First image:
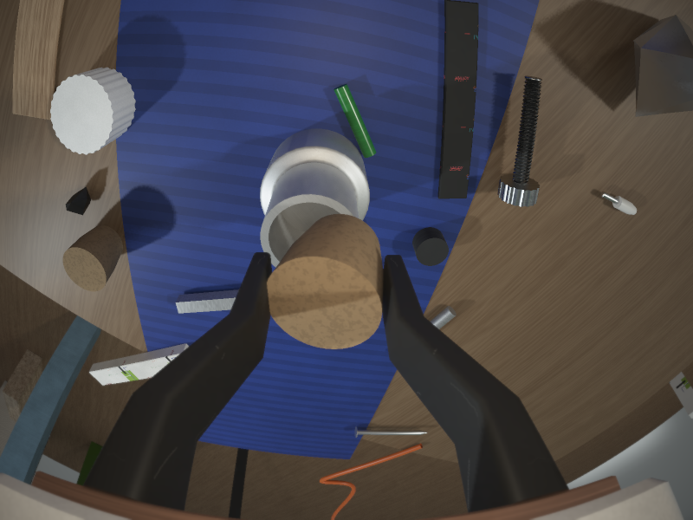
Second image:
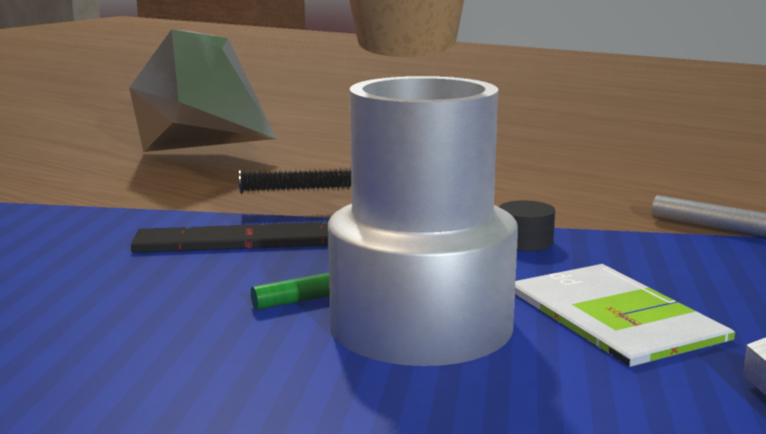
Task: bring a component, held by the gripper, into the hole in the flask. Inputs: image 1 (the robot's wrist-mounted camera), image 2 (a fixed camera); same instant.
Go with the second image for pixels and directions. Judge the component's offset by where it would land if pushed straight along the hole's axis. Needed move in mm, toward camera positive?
11.9 mm
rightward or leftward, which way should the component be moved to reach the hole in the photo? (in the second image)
rightward
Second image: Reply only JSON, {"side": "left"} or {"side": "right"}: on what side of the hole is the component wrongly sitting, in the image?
{"side": "left"}
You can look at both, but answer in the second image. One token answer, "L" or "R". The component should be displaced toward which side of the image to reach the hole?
R
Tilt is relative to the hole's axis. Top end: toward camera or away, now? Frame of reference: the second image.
toward
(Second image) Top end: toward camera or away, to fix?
away
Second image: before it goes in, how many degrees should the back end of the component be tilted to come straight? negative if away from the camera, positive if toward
-12°
